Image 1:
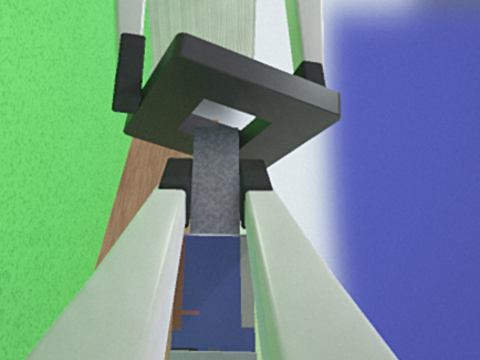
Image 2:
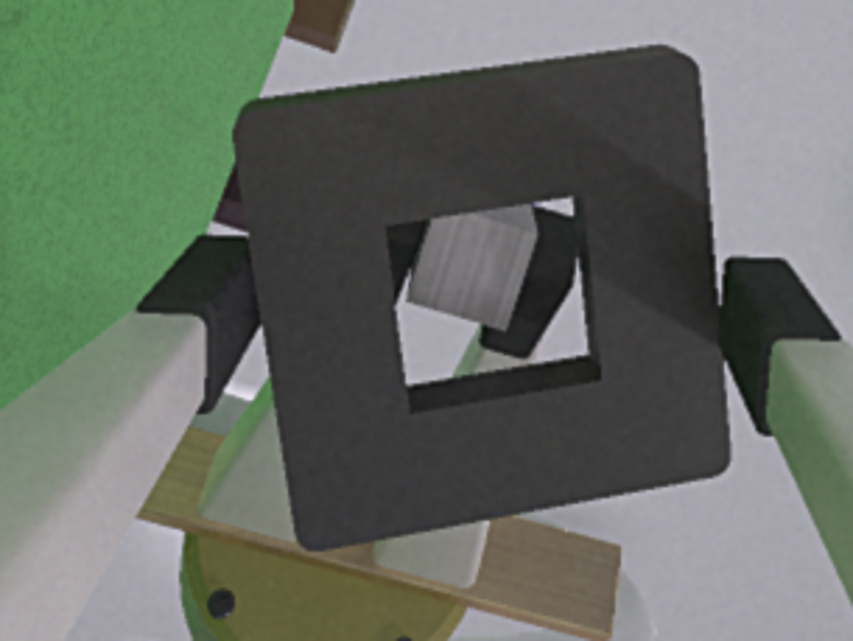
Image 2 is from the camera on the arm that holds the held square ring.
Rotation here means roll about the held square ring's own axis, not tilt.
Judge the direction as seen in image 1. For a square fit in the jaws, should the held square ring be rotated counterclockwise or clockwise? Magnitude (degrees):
9° counterclockwise

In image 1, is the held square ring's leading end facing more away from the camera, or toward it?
Toward

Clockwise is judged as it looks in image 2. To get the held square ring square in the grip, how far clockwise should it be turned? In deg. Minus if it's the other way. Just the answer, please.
9

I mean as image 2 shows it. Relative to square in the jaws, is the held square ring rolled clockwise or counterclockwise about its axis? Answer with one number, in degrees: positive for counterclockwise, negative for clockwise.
9
